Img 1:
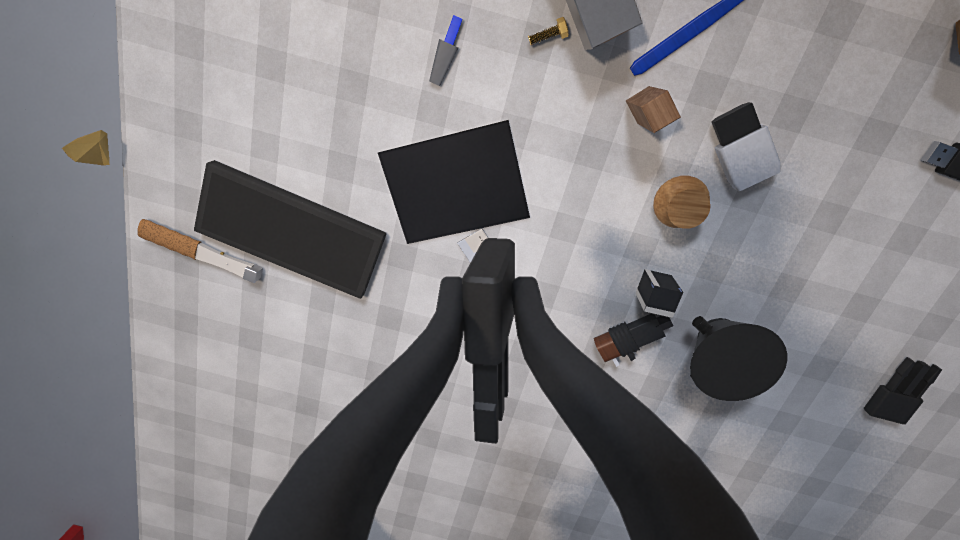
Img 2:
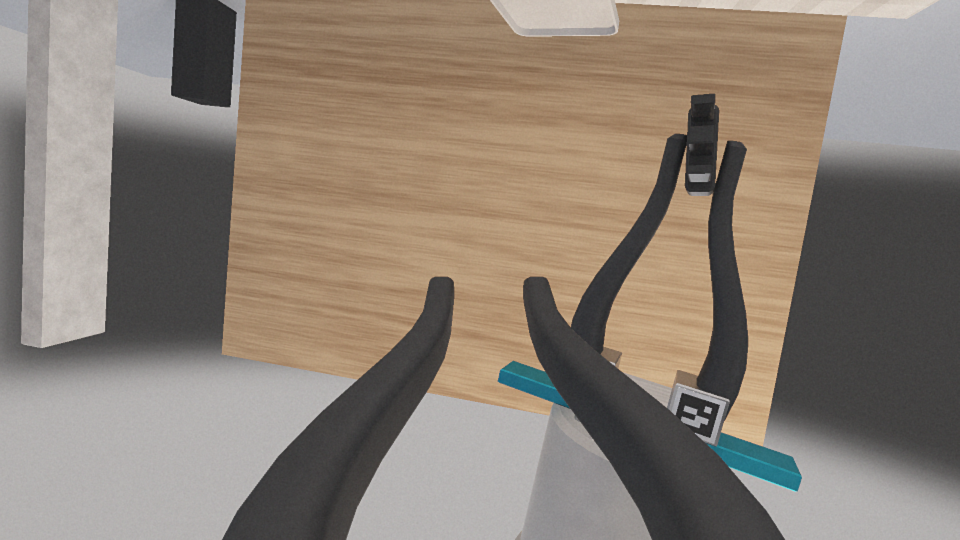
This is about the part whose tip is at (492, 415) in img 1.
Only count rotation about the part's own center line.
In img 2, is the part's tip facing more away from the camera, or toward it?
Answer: toward

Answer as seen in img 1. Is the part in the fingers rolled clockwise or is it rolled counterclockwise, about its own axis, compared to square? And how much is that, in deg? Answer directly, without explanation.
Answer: clockwise, 11°
